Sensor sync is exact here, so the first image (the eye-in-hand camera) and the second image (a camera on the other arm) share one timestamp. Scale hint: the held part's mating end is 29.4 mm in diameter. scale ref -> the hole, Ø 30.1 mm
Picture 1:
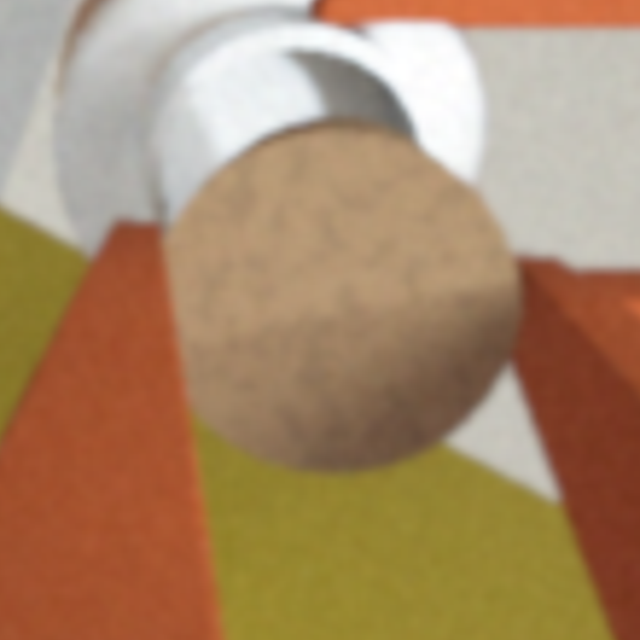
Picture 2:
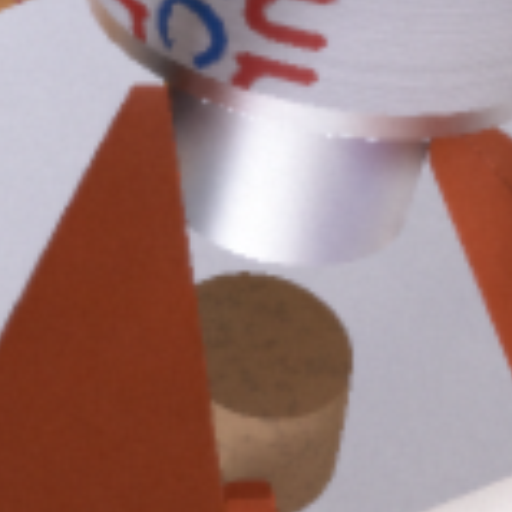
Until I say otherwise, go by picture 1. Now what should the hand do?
Swing the held part's rear end 8° right, pivoting on its leading end. Move the held part 2 mm toward the top of the picture. Then slide it straight in.
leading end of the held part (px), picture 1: (329, 247)
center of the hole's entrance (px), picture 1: (293, 174)
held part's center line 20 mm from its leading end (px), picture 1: (331, 299)
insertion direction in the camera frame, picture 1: [0.11, -0.24, 0.97]
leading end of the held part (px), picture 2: (259, 341)
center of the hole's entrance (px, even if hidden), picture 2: (277, 181)
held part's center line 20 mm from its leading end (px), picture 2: (238, 422)
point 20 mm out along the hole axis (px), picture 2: (252, 295)
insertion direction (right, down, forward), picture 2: [0.06, -0.83, -0.55]
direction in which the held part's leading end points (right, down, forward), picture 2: [0.03, -0.75, -0.66]
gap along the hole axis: 28 mm
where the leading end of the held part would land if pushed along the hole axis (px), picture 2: (296, 184)
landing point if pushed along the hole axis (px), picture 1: (293, 195)
